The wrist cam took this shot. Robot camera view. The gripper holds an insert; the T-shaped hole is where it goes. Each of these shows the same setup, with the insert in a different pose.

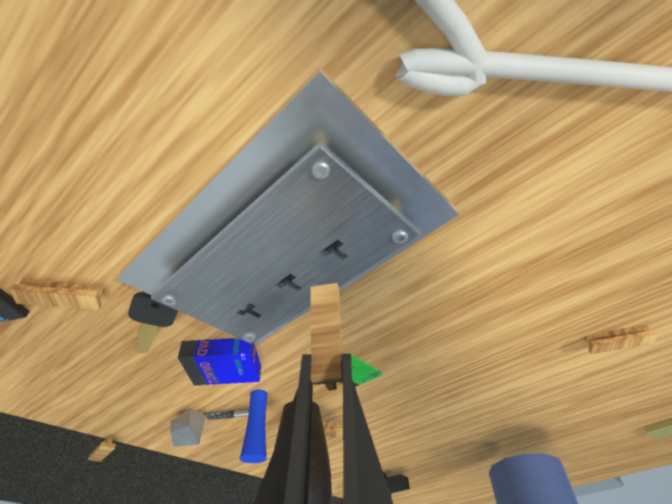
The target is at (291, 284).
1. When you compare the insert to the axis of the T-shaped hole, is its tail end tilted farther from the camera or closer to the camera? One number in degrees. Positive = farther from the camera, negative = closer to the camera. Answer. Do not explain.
7

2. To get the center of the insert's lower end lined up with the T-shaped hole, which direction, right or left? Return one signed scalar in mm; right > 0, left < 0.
-13

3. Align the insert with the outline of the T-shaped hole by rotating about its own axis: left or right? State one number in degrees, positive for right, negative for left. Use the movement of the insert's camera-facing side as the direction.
-33

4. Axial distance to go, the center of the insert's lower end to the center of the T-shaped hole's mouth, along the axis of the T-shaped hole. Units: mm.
17 mm

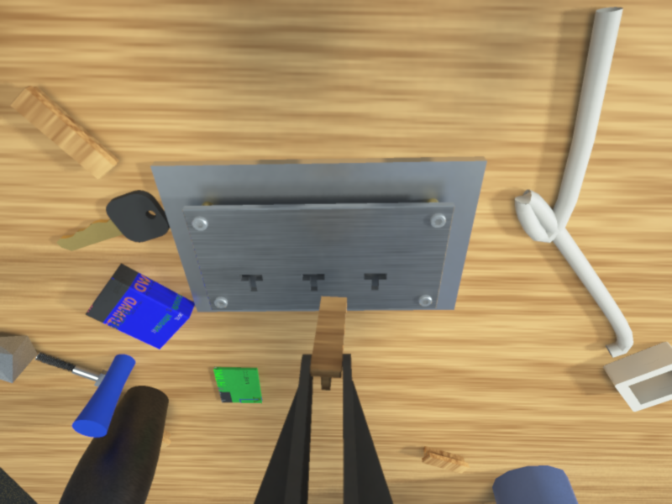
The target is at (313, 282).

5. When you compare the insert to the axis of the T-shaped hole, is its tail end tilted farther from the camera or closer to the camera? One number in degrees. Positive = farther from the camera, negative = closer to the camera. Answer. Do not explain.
-3

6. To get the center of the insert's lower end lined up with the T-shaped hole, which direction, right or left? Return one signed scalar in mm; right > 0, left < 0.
-8

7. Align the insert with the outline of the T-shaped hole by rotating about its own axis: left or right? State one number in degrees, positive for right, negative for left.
-1

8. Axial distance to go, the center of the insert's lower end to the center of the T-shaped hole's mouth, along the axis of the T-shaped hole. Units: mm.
21 mm

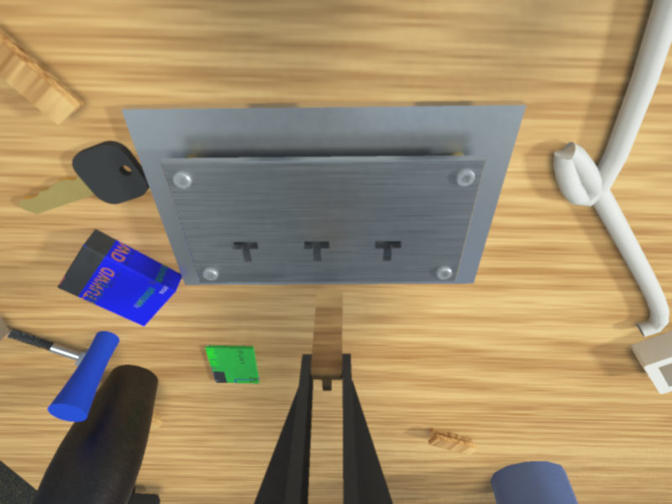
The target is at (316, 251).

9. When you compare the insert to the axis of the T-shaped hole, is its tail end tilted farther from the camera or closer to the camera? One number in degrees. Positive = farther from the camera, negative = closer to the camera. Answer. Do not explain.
0

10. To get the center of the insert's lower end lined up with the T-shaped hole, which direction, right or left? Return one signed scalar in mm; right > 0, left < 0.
-6

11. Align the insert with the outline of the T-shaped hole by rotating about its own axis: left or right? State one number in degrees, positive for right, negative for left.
0

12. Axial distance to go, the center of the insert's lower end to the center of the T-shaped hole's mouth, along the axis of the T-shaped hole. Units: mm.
12 mm

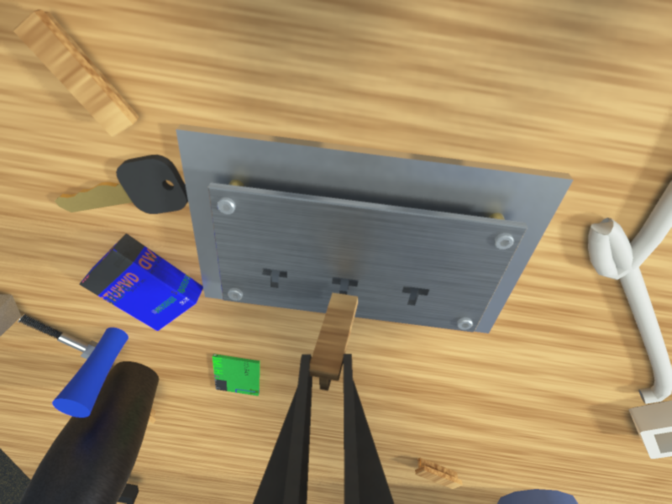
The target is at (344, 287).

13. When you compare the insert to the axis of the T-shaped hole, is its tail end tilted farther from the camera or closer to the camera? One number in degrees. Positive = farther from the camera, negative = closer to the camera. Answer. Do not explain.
-2

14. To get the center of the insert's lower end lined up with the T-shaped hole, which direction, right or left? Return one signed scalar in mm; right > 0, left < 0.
-1

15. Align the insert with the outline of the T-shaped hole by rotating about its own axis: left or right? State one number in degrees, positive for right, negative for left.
6

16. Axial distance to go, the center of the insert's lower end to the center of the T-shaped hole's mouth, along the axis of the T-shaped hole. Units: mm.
5 mm

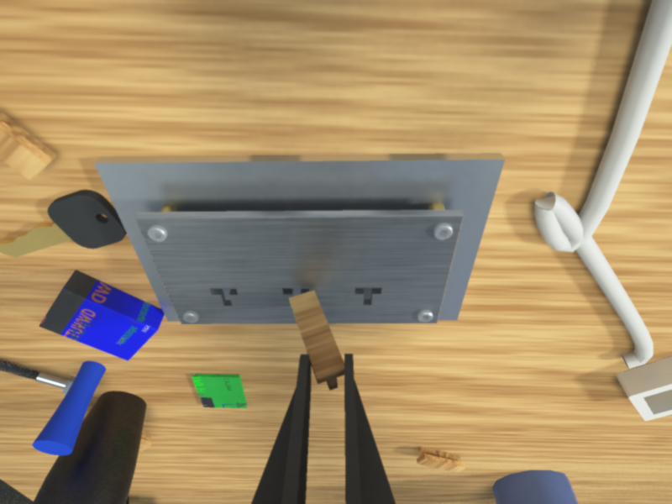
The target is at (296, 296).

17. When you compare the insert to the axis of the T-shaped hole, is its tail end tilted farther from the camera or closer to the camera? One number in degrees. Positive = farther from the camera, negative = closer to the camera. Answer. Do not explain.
-3

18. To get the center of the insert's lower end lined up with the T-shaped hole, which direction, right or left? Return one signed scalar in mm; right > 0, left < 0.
-2

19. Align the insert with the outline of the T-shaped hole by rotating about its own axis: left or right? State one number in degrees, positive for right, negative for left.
3

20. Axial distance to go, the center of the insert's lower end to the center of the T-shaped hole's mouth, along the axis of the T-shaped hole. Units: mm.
3 mm

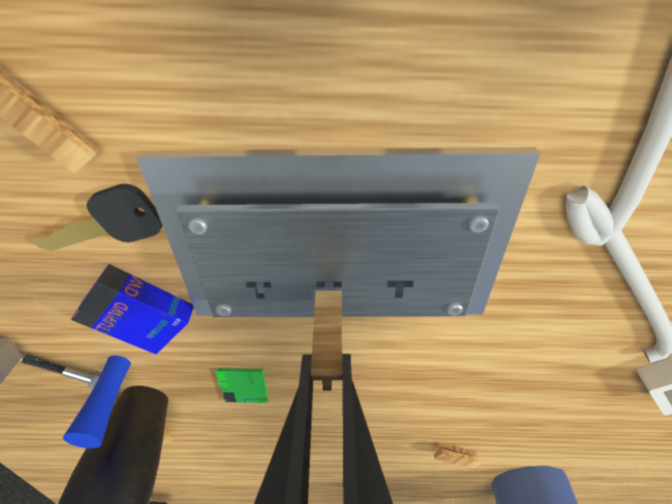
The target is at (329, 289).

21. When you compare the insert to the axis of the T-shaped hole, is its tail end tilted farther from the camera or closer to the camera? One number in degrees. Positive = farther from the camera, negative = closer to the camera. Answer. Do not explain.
0

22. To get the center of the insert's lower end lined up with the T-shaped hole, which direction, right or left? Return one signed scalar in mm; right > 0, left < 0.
0

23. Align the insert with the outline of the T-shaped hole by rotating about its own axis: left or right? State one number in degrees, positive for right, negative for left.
0

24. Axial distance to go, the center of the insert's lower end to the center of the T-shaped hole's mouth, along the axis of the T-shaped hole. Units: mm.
4 mm

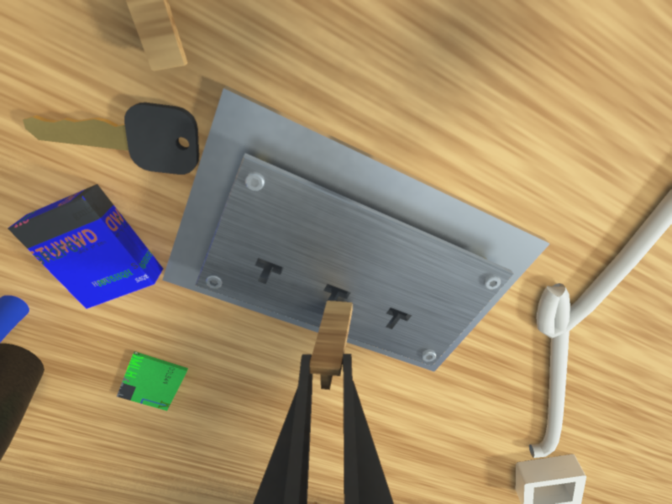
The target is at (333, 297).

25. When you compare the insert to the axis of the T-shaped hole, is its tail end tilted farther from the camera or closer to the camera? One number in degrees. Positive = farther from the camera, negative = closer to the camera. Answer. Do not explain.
-5

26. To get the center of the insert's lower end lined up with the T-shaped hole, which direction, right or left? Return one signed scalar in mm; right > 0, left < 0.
-2

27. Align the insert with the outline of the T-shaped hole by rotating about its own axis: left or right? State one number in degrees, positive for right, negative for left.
27

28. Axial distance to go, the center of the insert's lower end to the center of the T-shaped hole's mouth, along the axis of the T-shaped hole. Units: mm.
1 mm
